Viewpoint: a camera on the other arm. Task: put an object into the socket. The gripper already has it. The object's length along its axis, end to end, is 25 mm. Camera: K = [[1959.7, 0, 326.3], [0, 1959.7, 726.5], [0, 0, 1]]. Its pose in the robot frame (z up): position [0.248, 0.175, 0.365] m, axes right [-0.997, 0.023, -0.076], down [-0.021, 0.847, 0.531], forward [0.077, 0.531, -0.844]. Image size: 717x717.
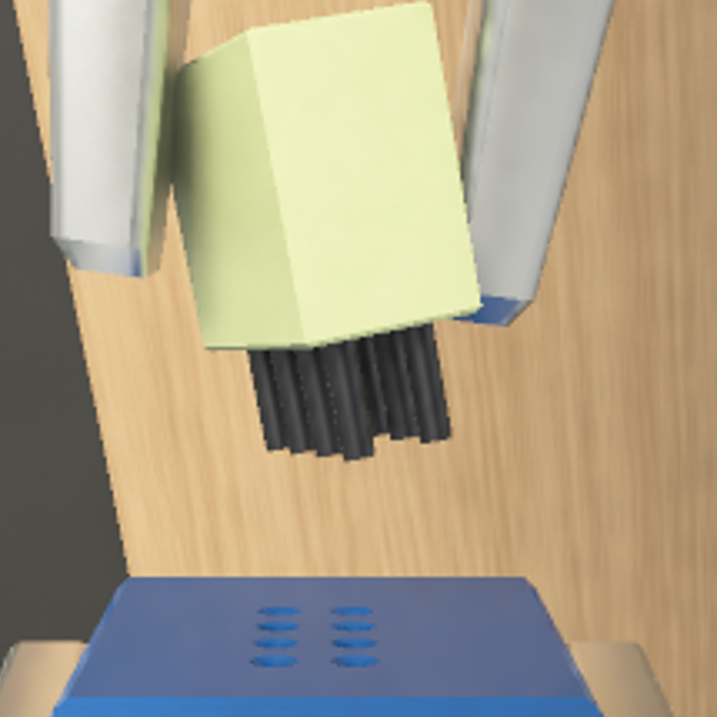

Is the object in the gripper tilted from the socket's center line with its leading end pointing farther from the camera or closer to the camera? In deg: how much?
1° closer
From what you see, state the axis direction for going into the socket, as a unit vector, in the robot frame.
[0.00, 0.96, 0.29]
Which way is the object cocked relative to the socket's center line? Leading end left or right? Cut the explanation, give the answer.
Right
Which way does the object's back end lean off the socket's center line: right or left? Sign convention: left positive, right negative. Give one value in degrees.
11
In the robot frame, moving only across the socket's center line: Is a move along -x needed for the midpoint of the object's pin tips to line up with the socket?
No
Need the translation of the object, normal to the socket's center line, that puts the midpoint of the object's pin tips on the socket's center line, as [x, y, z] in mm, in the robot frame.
[2.6, 0.2, -0.6]
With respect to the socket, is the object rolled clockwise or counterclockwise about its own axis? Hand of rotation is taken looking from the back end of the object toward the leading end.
Counterclockwise
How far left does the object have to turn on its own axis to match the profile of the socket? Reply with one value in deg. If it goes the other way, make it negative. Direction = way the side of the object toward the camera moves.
20
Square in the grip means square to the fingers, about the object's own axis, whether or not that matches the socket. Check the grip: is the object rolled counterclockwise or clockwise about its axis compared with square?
Counterclockwise
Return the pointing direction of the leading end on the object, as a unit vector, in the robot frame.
[-0.19, 0.94, 0.29]
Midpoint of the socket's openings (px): [315, 634]
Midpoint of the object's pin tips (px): [354, 444]
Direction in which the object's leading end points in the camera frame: [0.19, 0.95, 0.24]
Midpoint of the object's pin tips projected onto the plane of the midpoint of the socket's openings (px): [353, 637]
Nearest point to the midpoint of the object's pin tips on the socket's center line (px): [315, 442]
